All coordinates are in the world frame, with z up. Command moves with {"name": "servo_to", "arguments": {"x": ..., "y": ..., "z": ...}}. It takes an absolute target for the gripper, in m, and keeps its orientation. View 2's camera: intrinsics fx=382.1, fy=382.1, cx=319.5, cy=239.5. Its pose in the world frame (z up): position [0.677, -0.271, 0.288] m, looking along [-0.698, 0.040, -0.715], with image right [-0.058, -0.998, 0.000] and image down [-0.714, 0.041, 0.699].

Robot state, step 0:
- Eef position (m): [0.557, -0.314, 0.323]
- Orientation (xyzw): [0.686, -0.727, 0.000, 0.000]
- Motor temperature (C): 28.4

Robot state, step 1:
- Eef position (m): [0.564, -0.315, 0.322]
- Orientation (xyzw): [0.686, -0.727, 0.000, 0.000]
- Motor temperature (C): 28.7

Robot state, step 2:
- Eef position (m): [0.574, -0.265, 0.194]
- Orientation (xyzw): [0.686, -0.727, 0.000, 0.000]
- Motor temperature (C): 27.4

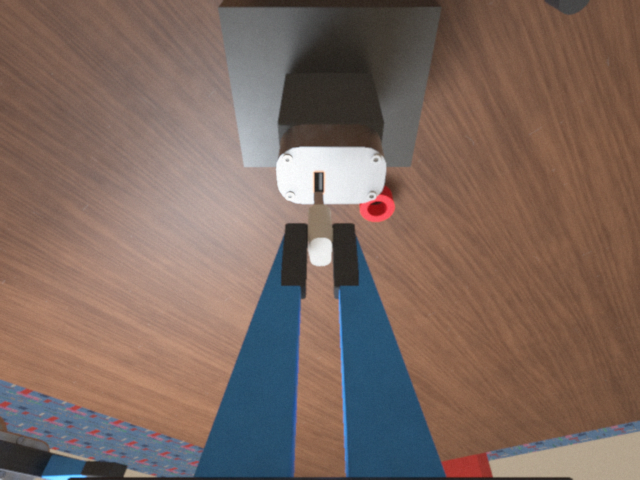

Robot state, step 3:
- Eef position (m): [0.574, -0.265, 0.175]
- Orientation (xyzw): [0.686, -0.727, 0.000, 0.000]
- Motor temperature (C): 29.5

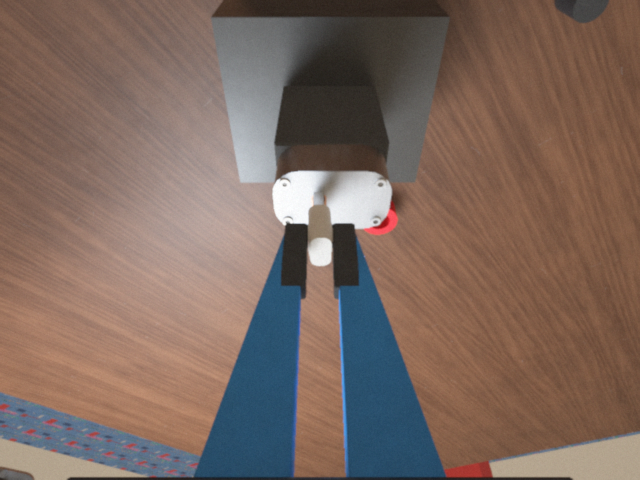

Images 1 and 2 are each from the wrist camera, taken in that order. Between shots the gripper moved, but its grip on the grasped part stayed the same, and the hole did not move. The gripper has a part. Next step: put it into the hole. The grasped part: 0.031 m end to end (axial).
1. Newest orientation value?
[0.686, -0.727, 0.000, 0.000]

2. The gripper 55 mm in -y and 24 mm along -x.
{"name": "servo_to", "arguments": {"x": 0.550, "y": -0.320, "z": 0.175}}
